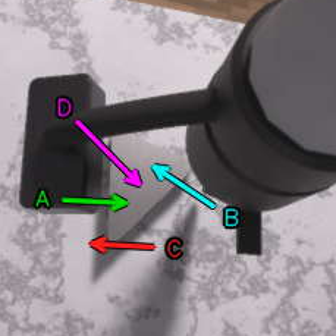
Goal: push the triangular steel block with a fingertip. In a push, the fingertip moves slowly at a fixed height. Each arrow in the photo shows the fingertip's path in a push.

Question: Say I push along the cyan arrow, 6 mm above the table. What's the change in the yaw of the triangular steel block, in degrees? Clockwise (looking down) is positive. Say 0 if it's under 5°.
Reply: -31

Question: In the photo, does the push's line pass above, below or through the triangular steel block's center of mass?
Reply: Above it

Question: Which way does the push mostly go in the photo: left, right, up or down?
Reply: left

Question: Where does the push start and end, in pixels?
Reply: From (213, 206) to (154, 167)
